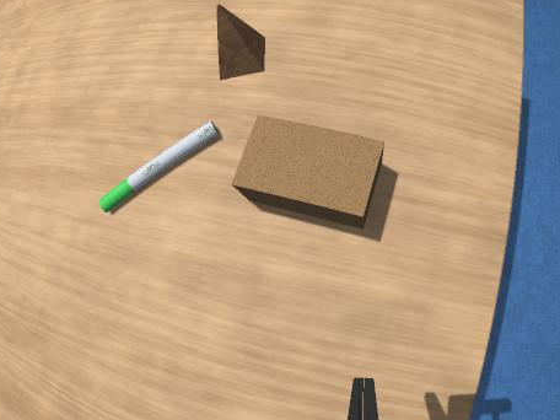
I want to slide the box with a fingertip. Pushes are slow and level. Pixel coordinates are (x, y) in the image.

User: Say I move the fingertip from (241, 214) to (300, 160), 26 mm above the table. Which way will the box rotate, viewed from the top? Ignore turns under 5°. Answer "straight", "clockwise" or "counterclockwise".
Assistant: clockwise
